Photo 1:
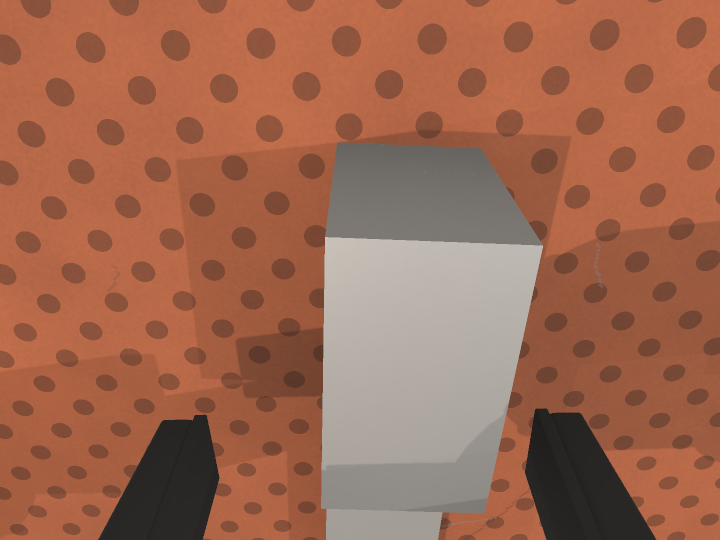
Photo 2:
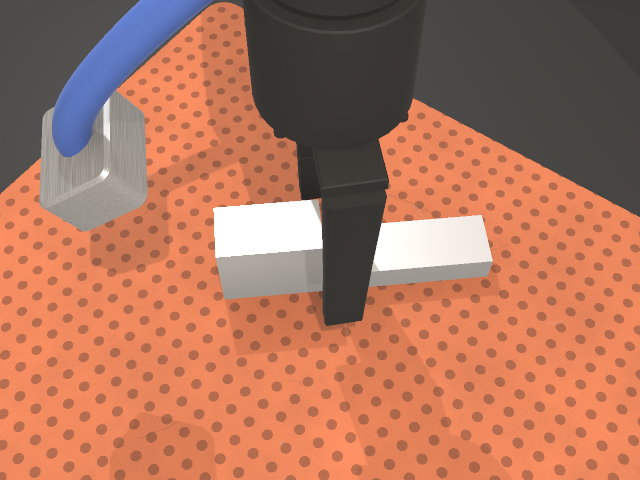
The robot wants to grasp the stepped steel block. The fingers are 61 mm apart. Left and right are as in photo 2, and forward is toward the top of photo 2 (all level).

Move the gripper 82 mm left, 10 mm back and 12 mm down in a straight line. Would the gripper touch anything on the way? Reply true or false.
false
